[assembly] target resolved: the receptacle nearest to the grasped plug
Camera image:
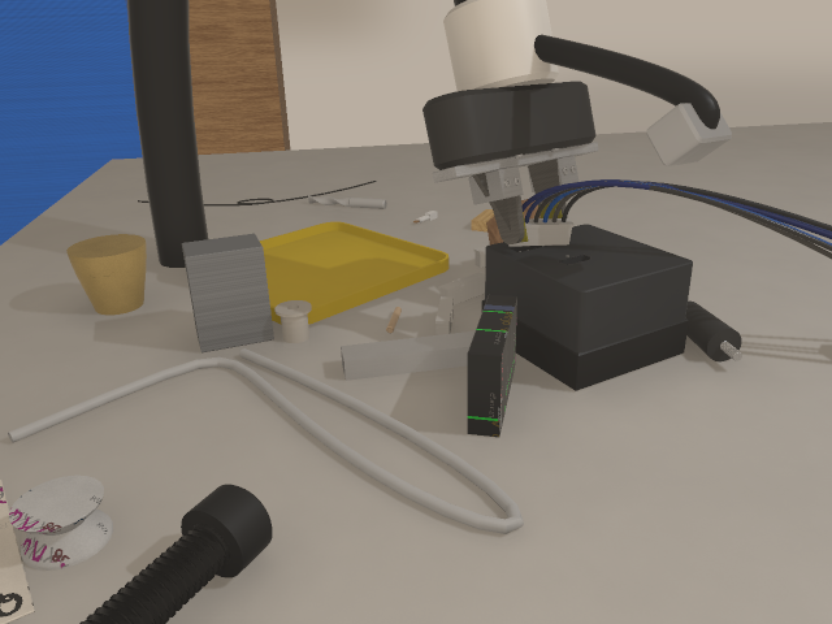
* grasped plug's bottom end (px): (537, 243)
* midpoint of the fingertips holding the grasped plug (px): (536, 237)
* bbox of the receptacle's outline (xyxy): [509, 237, 568, 252]
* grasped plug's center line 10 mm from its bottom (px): (539, 228)
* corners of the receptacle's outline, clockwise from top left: (509, 248), (559, 237), (568, 241), (518, 252)
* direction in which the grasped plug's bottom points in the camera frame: [-0.05, 0.86, 0.51]
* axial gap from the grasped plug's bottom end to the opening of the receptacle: 0.17 cm
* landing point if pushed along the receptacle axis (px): (537, 245)
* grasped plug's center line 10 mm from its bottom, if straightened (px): (537, 227)
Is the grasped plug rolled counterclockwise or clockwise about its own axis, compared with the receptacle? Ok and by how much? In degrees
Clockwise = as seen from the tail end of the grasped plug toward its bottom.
19.9° clockwise
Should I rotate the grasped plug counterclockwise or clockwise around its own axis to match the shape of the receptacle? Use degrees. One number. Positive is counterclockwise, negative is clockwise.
19.9
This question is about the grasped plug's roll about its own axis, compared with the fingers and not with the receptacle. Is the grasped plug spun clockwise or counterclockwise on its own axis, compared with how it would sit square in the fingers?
clockwise
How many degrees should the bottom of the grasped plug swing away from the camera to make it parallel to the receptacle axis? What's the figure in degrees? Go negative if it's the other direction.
-5.7
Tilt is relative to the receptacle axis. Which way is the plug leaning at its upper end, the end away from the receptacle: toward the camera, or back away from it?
Toward the camera
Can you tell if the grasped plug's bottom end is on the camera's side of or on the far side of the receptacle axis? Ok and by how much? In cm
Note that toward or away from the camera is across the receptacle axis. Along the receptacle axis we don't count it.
Unclear from this view: somewhere between 0.70 cm to the camera's side and 0.40 cm to the far side. I'd look again from closer, or from another side.
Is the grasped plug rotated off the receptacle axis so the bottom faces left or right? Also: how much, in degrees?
5.4° left
